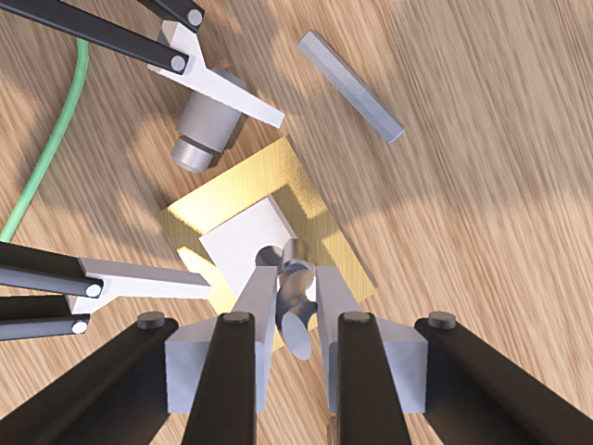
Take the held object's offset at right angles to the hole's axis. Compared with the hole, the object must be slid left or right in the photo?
Left
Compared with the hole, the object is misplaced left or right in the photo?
Right
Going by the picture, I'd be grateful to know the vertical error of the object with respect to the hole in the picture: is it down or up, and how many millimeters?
Up, 4.8 mm
